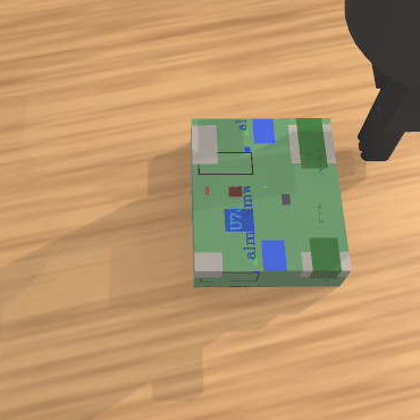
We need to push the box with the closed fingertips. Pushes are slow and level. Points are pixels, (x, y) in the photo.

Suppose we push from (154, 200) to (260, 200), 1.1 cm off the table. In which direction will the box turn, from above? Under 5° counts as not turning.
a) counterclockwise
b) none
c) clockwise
b
